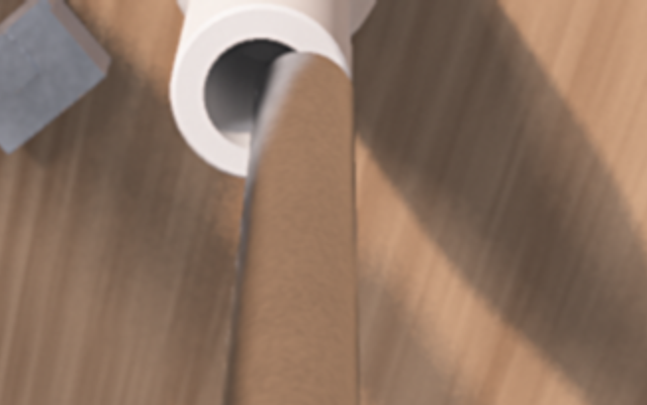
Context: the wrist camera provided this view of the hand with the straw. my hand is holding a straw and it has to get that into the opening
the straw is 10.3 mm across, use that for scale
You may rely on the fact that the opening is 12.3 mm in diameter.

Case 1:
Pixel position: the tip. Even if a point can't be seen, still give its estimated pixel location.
(304, 100)

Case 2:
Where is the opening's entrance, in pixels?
(260, 95)

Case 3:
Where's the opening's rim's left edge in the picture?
(202, 90)

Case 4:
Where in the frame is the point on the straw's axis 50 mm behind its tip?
(294, 305)

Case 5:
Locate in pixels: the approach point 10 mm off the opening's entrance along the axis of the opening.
(257, 128)

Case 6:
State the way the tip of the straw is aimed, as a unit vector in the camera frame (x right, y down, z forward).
[0.05, -0.55, 0.83]

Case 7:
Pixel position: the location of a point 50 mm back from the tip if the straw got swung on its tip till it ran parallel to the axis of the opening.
(293, 310)

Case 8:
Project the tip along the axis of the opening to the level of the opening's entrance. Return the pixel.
(305, 86)

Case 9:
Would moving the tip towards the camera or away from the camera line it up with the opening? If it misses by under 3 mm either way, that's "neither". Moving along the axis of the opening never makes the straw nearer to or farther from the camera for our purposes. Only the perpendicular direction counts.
neither

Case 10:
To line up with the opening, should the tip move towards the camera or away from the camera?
Away

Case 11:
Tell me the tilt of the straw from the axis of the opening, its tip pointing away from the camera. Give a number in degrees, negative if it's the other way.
1

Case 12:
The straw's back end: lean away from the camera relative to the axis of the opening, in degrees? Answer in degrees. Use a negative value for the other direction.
-1

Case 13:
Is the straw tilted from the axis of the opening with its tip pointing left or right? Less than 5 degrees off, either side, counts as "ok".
ok
